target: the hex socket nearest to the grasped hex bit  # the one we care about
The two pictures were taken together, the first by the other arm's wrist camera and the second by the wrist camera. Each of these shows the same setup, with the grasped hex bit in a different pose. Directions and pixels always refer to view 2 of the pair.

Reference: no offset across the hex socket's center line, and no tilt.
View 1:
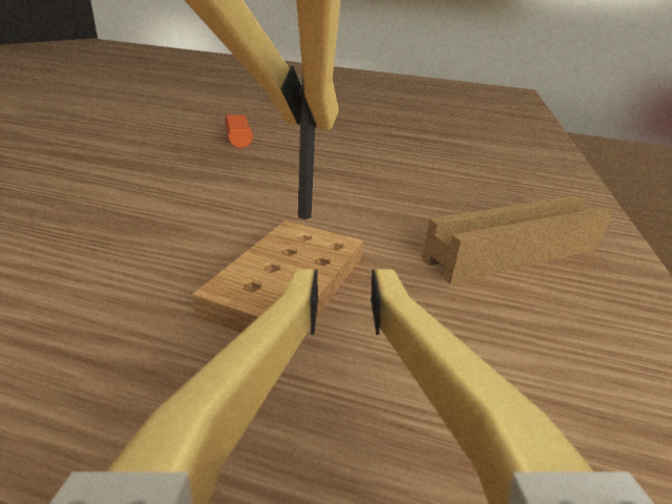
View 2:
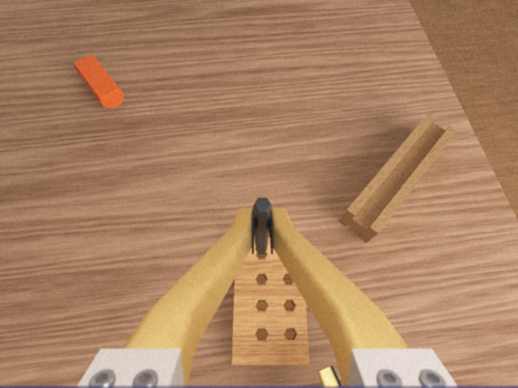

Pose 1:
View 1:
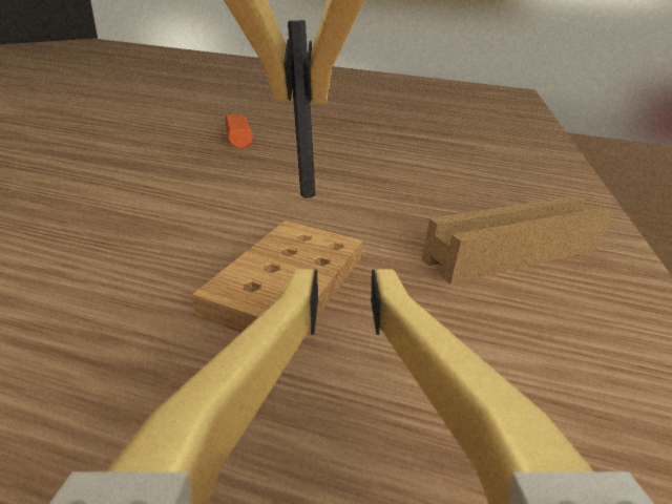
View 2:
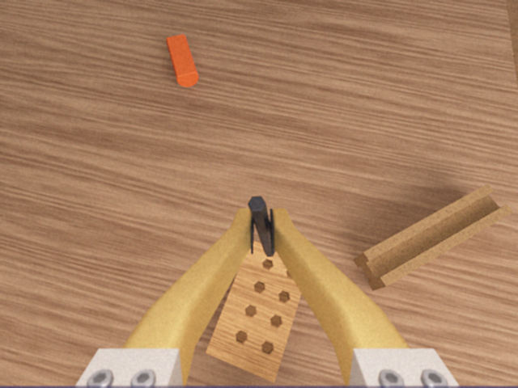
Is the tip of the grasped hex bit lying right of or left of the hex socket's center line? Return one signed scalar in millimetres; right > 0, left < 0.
1.2

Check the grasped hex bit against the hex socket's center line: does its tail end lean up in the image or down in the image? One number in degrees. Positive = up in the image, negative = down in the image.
2
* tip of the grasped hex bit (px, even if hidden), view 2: x=269, y=251
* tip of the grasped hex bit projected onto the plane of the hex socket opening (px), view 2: x=269, y=258
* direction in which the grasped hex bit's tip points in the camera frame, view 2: [0.10, 0.43, 0.90]
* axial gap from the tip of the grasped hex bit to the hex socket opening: 22.4 mm

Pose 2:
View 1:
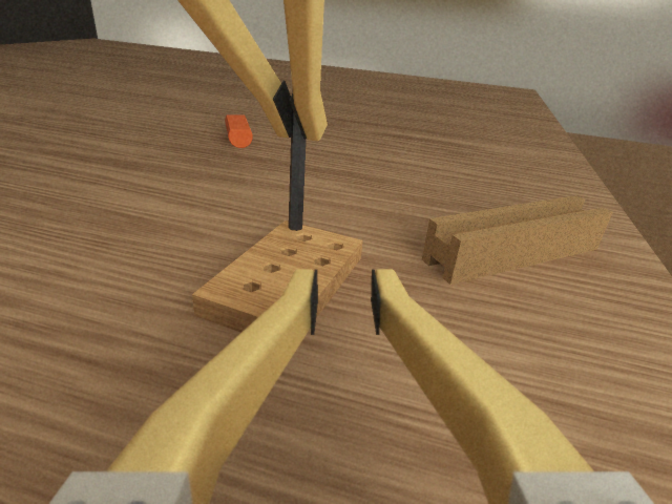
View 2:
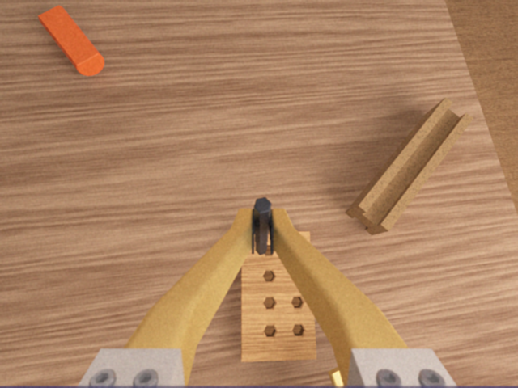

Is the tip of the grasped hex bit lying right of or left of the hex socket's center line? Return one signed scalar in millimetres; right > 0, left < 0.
-5.1

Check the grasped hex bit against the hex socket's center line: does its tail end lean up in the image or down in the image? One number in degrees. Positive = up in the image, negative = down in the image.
10
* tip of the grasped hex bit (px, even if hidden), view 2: x=261, y=249
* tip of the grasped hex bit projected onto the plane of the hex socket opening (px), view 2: x=260, y=250
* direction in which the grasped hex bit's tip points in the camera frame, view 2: [0.00, 0.41, 0.91]
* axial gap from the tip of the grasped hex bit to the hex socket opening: 3.6 mm

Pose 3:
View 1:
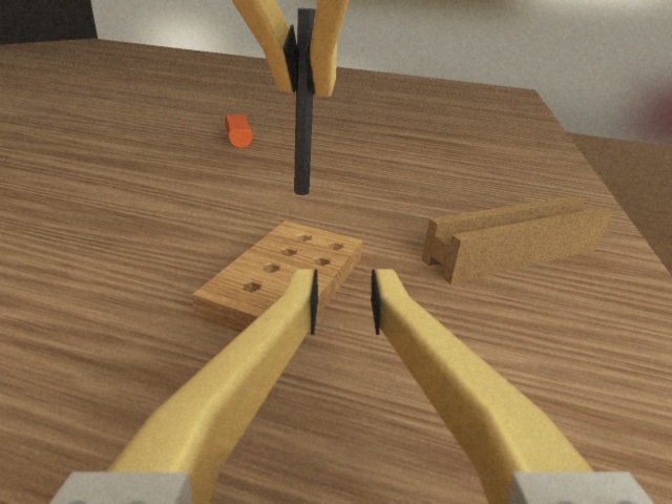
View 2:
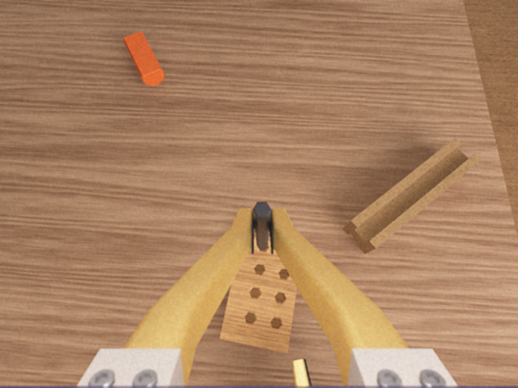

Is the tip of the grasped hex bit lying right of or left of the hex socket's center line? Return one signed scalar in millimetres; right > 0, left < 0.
-0.9

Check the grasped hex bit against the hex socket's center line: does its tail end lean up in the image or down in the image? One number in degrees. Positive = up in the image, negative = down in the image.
0
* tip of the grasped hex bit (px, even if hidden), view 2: x=262, y=245
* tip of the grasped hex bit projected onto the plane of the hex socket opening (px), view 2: x=262, y=251
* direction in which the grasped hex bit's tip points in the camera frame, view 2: [0.01, 0.35, 0.94]
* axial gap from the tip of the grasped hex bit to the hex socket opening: 27.1 mm

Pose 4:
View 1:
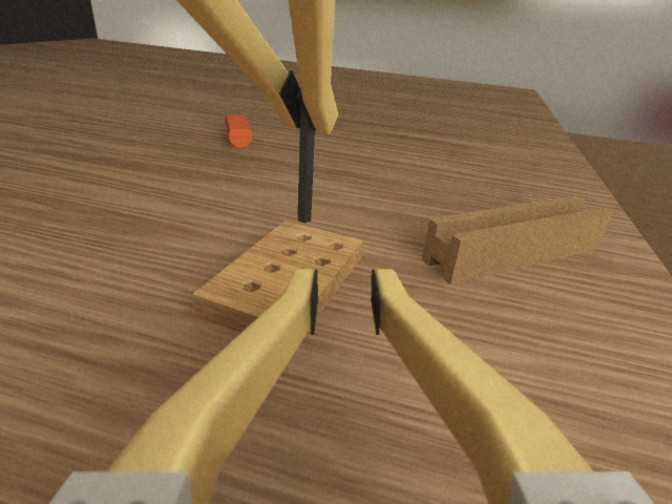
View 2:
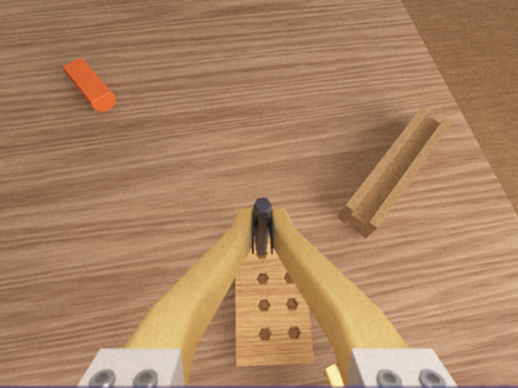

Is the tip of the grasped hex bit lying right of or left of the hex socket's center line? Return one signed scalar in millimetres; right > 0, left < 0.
0.0

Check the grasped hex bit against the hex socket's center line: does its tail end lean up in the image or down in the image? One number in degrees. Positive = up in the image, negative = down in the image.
0
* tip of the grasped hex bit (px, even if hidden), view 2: x=261, y=249
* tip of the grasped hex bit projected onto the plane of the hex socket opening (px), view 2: x=261, y=253
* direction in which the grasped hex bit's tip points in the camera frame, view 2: [0.00, 0.41, 0.91]
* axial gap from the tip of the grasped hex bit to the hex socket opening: 10.2 mm

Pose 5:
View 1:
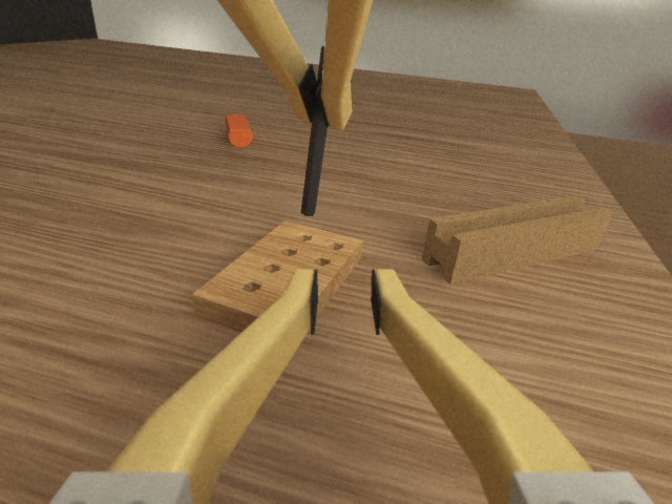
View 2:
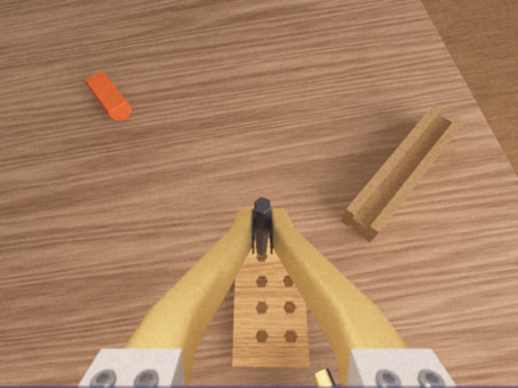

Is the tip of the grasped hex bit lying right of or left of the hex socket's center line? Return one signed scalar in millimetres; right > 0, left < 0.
1.4

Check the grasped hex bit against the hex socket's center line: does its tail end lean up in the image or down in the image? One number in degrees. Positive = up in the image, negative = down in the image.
0
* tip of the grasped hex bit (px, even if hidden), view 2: x=261, y=249
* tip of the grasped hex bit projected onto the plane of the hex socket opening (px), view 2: x=263, y=254
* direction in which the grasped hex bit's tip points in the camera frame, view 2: [0.00, 0.41, 0.91]
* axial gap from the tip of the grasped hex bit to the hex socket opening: 13.9 mm
